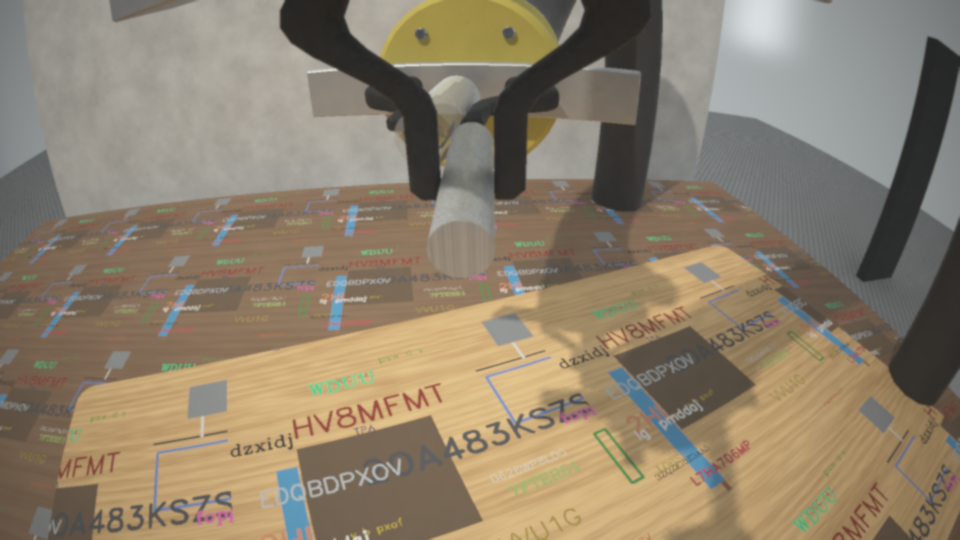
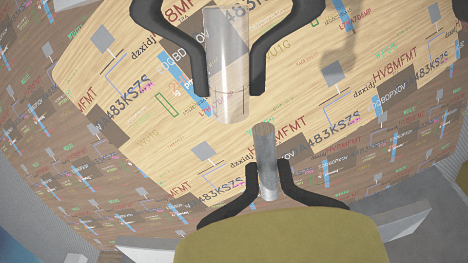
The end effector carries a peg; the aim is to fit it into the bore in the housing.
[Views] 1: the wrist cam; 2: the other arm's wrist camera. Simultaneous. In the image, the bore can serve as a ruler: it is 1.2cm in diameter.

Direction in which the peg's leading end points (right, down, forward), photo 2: [-0.17, -0.80, -0.58]
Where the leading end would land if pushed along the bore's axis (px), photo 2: x=263, y=114
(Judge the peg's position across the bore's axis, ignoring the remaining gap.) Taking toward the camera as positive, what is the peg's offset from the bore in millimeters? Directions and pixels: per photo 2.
1 mm
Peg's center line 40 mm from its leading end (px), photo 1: x=463, y=220
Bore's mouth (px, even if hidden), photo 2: x=230, y=113
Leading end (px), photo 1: x=471, y=142
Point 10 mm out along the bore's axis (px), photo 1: x=412, y=151
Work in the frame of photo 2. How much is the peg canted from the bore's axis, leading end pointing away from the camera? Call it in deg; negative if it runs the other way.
0
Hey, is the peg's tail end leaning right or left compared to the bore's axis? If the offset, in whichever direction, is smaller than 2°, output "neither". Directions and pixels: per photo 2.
Right
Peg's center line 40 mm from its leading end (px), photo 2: x=269, y=184
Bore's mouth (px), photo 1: x=423, y=138
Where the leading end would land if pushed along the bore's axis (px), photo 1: x=476, y=133
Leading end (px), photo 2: x=263, y=128
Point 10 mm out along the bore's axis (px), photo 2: x=231, y=131
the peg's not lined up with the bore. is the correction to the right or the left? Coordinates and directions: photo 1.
to the left
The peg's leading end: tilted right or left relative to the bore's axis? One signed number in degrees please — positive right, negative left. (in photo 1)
-8
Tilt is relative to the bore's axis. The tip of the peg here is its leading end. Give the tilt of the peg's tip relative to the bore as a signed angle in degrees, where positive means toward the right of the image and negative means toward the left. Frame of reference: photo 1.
-8°
